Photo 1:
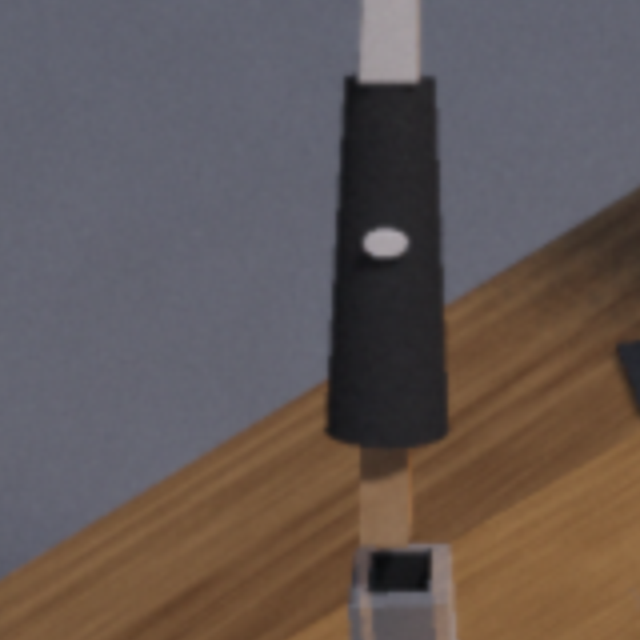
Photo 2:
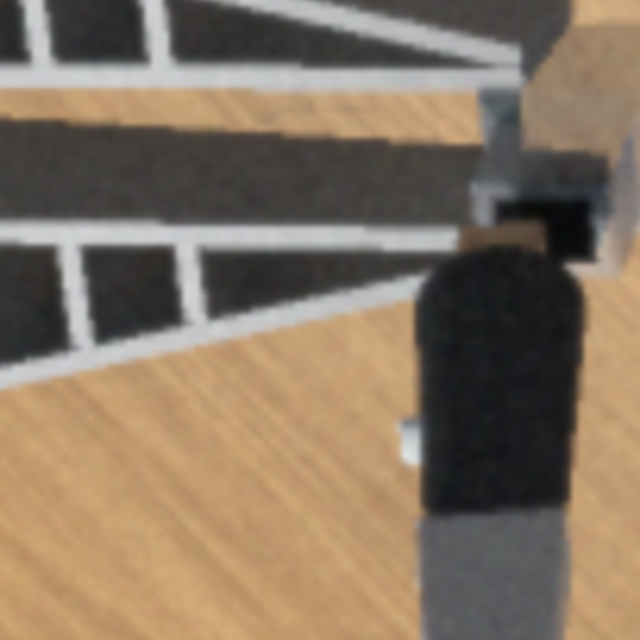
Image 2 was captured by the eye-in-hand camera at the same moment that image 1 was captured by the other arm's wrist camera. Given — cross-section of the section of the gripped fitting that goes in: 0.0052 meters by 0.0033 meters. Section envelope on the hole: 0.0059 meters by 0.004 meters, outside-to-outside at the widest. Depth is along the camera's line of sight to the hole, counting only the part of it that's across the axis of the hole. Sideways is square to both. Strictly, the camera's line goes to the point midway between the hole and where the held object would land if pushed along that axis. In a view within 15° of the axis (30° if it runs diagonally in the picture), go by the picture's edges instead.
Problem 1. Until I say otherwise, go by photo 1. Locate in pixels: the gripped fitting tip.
(386, 536)
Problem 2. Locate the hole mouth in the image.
(400, 570)
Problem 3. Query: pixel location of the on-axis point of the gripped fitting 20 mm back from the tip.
(388, 249)
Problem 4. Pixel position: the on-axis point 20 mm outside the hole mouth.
(379, 303)
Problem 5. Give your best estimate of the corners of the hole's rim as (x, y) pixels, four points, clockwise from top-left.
(374, 552), (429, 550), (427, 589), (369, 592)
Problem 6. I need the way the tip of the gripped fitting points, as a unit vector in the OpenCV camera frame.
[-0.01, 1.00, 0.08]
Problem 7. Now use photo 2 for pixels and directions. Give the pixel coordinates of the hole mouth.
(544, 231)
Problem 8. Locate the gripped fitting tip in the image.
(502, 246)
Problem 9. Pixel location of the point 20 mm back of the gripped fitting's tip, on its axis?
(497, 423)
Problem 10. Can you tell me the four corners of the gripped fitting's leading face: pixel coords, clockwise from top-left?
(457, 226), (541, 219), (547, 266), (462, 273)
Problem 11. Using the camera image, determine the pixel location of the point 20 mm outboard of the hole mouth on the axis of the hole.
(479, 383)
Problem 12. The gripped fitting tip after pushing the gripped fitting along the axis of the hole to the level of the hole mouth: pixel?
(513, 221)
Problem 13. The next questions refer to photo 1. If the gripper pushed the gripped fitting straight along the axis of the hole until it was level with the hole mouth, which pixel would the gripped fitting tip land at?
(389, 584)
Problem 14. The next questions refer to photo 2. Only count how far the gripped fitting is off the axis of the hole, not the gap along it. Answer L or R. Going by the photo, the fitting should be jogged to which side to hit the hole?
R
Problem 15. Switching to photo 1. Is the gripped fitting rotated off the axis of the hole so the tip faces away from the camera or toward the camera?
toward
